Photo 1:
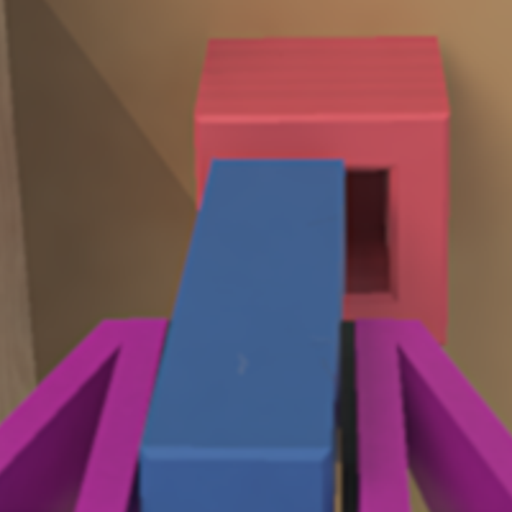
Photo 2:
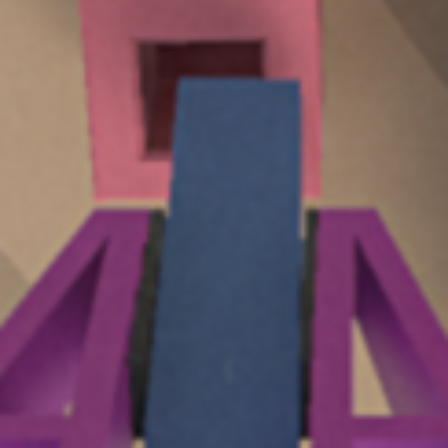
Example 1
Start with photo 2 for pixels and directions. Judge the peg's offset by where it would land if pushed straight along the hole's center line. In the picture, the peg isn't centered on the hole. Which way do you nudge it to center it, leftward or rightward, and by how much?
Leftward, 3 mm

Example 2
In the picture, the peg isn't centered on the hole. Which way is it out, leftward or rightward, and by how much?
Rightward, 3 mm

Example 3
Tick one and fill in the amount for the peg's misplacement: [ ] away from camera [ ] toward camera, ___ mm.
Away from camera, 1 mm

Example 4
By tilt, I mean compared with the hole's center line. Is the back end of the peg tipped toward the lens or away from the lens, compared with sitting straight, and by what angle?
Away from the lens, 2.6°
